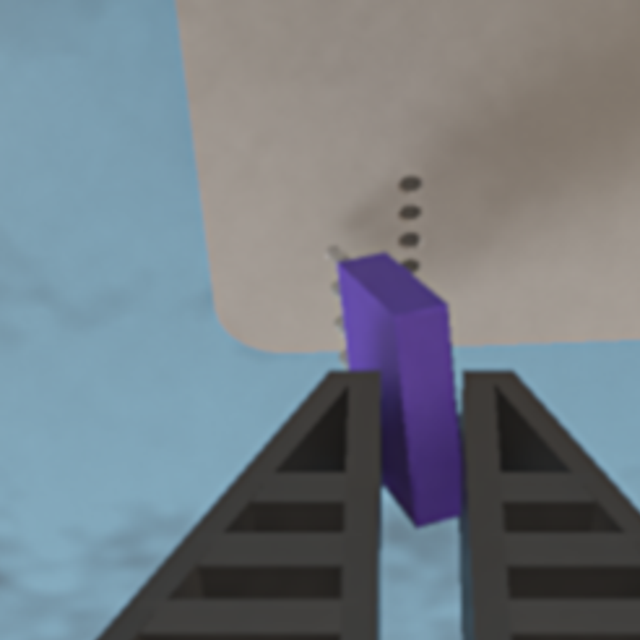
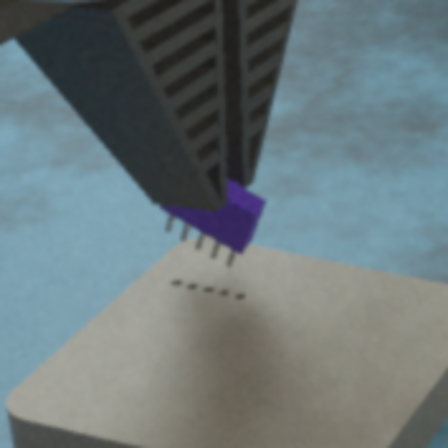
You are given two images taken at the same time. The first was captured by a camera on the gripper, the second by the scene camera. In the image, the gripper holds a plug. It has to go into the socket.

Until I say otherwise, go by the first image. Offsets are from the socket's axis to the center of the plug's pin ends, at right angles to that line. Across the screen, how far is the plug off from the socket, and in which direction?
7.0 mm to the left
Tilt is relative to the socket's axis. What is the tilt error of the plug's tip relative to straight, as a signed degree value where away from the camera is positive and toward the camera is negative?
+26°
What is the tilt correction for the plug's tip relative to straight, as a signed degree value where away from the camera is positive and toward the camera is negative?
-26°
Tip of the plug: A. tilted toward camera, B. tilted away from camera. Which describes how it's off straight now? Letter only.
B
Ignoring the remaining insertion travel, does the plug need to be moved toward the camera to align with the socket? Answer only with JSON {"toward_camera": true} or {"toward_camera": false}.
{"toward_camera": true}
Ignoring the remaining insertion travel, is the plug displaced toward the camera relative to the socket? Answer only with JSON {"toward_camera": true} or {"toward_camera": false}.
{"toward_camera": false}
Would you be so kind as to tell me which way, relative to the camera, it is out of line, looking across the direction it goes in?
Away from the camera
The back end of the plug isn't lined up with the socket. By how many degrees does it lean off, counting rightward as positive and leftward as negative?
+18°
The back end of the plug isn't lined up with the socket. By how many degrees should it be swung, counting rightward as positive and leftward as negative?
-18°
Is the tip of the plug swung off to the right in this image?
No.
